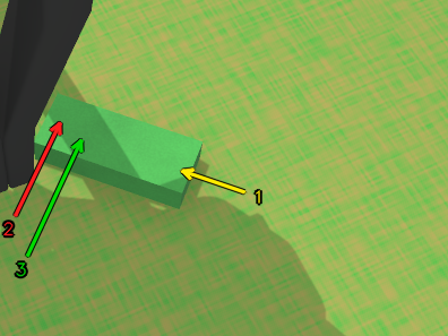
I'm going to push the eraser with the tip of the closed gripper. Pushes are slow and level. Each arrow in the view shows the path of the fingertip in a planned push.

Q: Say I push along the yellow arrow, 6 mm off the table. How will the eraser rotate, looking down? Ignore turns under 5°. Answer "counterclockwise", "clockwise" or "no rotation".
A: no rotation
